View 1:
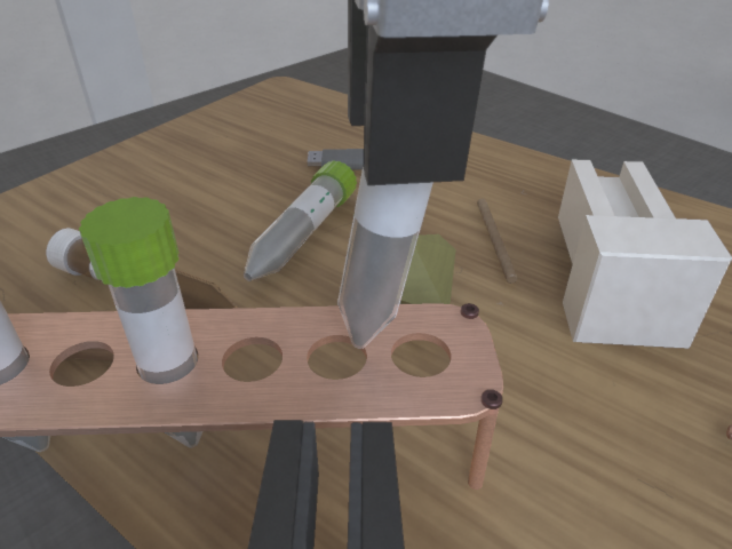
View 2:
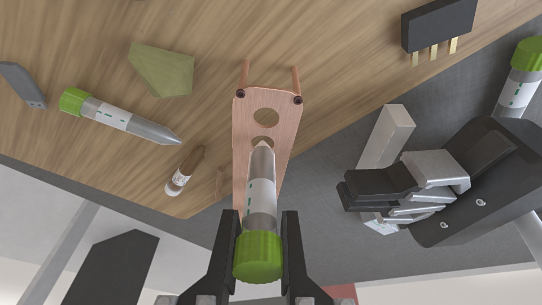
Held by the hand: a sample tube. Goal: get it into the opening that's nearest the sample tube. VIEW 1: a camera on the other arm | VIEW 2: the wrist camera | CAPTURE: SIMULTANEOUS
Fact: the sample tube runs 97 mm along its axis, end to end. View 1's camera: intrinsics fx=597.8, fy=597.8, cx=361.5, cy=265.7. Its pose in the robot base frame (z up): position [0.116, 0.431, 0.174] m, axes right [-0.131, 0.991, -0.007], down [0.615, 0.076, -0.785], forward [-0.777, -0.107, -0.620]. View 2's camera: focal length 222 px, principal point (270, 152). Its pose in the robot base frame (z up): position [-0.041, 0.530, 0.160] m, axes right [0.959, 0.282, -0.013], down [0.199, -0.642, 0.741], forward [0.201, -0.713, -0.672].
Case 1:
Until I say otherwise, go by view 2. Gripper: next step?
Swing the sample tube's rear end 10 degrees away from the camera, pivoting on its tip. Move the sample tube 0.0071 m away from the camera. Then push it straight in.

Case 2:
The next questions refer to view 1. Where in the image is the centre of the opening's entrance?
(336, 356)

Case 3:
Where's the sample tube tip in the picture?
(359, 343)

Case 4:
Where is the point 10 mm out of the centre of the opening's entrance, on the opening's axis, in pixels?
(335, 333)

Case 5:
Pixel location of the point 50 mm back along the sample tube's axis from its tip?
(389, 210)

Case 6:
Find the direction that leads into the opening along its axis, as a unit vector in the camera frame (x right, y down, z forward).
[0.01, 0.78, 0.62]

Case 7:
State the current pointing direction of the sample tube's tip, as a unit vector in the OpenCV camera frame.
[-0.16, 0.78, 0.61]

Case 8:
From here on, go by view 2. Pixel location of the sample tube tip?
(262, 142)

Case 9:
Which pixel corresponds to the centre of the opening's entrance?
(262, 144)

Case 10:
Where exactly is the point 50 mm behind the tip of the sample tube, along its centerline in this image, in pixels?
(260, 191)

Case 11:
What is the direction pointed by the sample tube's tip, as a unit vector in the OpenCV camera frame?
[-0.01, -0.62, 0.79]

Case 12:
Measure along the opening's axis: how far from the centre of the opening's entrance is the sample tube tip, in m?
0.0053 m

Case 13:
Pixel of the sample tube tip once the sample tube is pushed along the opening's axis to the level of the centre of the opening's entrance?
(262, 137)

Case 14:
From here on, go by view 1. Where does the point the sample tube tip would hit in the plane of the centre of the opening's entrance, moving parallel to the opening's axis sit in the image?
(359, 355)
